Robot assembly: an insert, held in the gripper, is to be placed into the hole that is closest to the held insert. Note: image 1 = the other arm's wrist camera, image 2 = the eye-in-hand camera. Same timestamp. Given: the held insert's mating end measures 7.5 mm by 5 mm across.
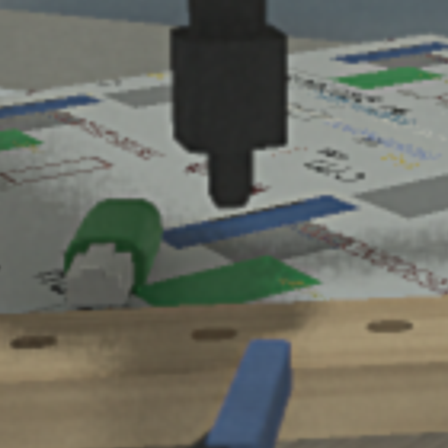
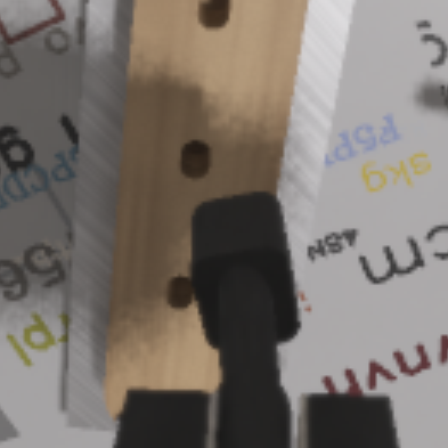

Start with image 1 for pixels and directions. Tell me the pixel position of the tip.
(231, 206)
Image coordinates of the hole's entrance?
(213, 334)
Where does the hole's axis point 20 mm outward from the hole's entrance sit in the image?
(207, 223)
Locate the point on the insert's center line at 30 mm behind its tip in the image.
(228, 22)
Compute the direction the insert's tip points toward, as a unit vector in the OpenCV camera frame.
[-0.03, 0.95, 0.31]
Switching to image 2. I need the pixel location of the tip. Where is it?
(241, 209)
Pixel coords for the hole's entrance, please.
(195, 159)
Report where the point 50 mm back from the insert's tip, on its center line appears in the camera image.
(251, 393)
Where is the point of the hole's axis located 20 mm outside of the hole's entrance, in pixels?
(190, 211)
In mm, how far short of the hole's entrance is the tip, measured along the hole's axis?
25 mm
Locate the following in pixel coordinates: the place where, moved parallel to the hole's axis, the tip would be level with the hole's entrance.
(241, 144)
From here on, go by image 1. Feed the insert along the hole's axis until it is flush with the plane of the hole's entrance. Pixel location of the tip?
(238, 351)
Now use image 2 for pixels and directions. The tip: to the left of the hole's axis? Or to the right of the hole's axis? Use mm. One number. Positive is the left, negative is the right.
-8
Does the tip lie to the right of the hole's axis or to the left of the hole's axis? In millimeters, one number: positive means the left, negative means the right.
-8
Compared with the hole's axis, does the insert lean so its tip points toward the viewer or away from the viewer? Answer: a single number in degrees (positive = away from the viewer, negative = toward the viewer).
2
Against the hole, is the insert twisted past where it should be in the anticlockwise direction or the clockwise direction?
anticlockwise
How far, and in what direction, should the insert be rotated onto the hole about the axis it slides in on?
18 degrees clockwise
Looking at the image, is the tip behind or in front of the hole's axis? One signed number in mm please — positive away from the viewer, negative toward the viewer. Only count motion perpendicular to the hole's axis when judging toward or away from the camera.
-4
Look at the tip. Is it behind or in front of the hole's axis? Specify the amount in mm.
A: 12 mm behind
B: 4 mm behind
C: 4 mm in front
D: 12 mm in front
C
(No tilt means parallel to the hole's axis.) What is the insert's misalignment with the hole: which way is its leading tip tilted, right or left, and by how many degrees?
Left, 2 degrees
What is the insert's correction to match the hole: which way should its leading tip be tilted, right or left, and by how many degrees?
Right, 2 degrees
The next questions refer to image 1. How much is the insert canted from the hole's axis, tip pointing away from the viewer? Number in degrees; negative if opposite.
2
